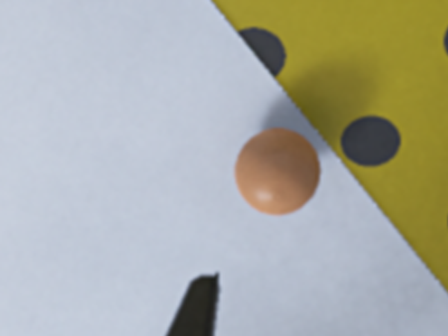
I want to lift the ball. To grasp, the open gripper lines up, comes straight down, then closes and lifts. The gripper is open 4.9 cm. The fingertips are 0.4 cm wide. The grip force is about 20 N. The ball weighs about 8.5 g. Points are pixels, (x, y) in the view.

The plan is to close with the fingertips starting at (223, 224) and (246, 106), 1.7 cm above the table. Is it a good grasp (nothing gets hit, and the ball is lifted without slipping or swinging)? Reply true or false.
false
